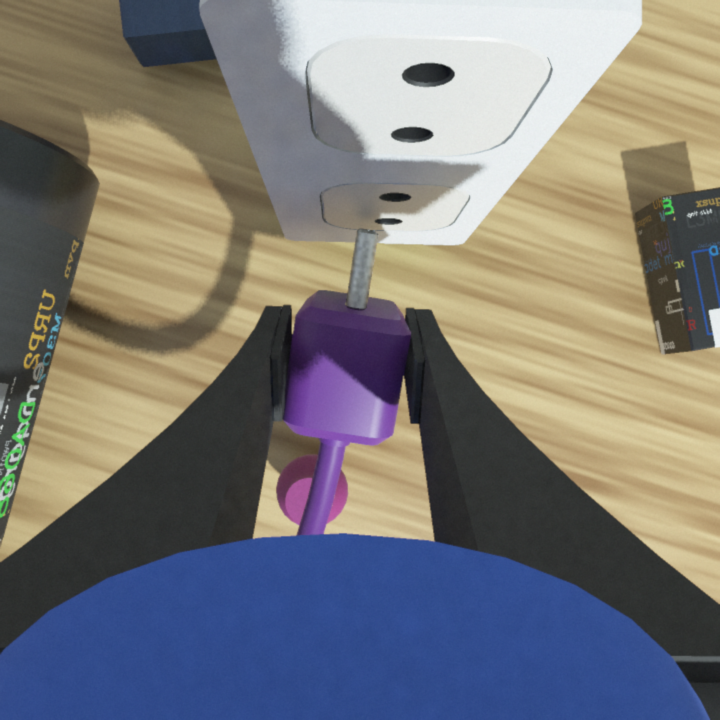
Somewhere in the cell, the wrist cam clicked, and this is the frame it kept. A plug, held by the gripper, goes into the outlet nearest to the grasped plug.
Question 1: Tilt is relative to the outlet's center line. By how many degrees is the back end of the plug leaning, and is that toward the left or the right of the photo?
8°, toward the left.
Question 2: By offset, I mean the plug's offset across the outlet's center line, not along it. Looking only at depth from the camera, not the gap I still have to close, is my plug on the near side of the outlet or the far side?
It's on the far side.
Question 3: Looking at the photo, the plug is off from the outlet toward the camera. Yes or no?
No
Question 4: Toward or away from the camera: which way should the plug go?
Toward the camera
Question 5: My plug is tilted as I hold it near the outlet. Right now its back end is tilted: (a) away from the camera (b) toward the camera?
a
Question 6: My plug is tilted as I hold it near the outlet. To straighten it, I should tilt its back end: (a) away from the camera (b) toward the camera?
b
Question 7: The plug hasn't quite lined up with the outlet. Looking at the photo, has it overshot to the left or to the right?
It has overshot to the left.
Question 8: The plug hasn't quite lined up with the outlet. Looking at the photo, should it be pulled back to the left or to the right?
It should be pulled back to the right.
